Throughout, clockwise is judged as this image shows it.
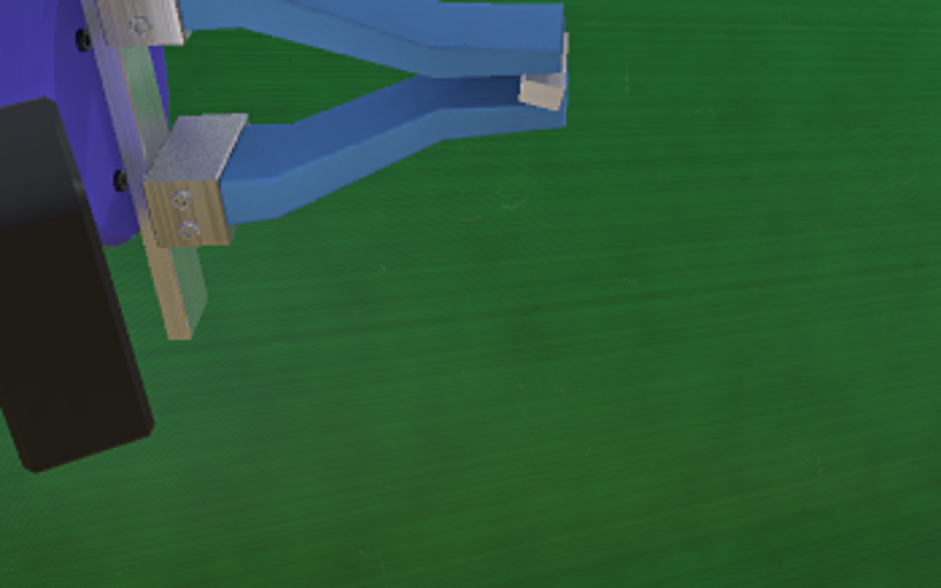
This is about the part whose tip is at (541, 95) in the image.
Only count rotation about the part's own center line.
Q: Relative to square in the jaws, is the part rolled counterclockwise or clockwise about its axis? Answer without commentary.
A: Clockwise

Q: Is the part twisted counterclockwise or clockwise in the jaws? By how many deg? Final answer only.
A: Clockwise, 19 degrees
